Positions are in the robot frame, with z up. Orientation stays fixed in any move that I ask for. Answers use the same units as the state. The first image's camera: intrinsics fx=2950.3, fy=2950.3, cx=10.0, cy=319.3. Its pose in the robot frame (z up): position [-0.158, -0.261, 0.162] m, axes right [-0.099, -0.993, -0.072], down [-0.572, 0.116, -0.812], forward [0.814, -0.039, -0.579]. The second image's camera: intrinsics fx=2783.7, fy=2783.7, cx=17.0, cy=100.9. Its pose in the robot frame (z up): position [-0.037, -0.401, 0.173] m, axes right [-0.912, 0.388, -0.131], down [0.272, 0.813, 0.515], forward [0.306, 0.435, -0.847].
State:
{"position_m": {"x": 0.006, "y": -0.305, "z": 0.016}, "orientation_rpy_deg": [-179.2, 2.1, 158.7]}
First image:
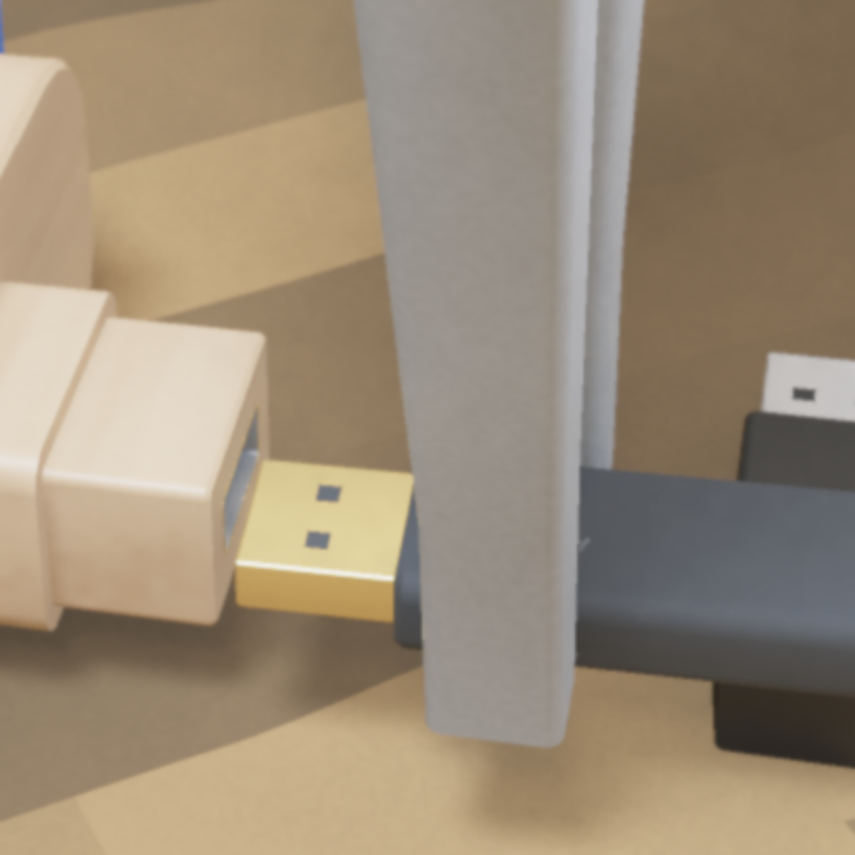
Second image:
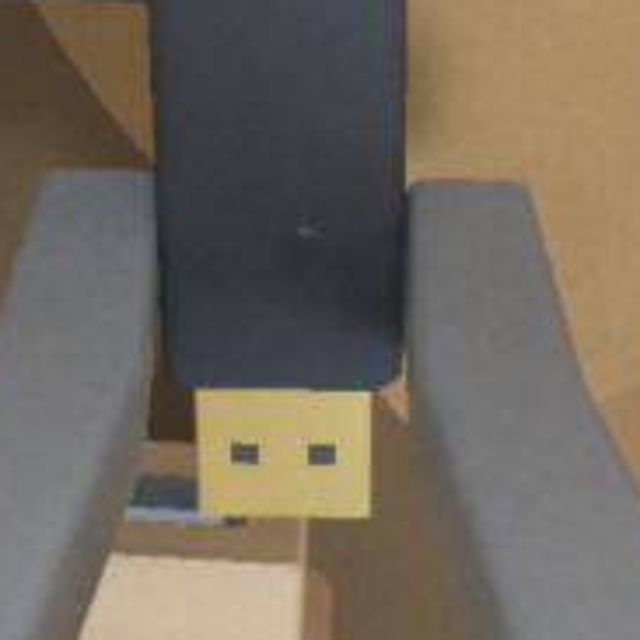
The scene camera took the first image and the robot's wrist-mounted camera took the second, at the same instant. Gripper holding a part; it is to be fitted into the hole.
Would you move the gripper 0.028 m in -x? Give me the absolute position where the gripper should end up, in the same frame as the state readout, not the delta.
{"x": -0.022, "y": -0.305, "z": 0.016}
